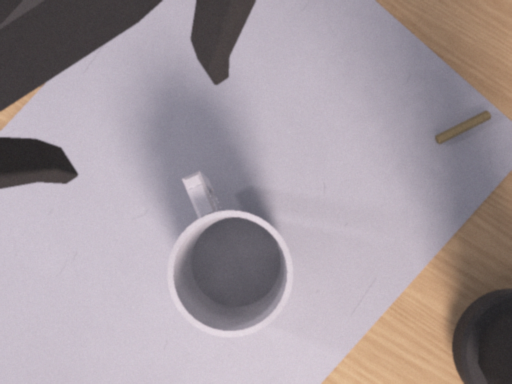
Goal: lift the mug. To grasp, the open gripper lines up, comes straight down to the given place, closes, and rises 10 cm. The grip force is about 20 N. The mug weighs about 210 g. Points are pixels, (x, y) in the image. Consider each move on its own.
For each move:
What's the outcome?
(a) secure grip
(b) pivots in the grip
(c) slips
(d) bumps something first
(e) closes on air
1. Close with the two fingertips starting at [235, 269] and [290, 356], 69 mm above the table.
a
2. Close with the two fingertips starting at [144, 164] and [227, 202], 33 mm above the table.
d
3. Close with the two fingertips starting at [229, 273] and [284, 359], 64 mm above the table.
a
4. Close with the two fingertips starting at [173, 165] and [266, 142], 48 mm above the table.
e
